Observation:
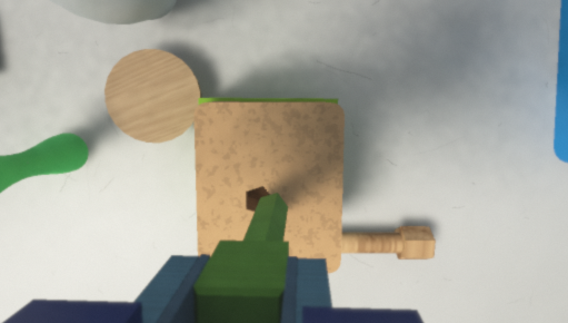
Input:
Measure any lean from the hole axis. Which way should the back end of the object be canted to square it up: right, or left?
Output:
It should be canted right.

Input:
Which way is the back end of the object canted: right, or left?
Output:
It's canted left.

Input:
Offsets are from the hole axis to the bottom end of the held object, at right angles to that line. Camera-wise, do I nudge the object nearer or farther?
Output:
nearer

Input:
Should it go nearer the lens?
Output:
Yes

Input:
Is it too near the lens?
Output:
No

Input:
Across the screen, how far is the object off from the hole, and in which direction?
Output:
5.5 mm to the right

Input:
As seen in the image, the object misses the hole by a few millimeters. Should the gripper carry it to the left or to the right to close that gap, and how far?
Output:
To the left, 5.5 mm

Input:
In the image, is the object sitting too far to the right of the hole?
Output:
Yes
